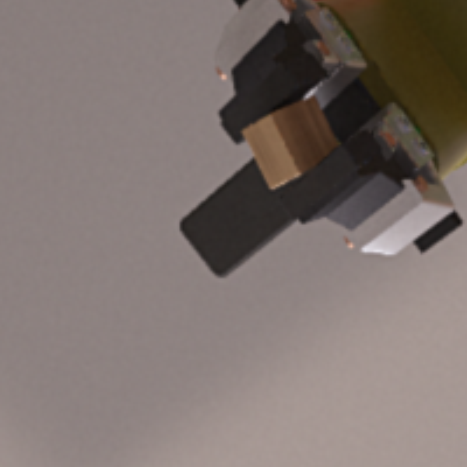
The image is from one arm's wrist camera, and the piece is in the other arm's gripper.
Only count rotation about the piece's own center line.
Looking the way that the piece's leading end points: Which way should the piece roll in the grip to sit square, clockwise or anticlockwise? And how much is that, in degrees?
clockwise, 12°

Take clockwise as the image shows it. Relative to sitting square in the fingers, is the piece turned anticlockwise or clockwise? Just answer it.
clockwise

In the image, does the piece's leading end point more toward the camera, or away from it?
toward

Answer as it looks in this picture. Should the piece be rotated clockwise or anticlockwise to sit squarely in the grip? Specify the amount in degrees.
anticlockwise, 12°

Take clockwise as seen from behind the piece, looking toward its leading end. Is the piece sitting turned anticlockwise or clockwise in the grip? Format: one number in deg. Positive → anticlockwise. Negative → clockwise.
12
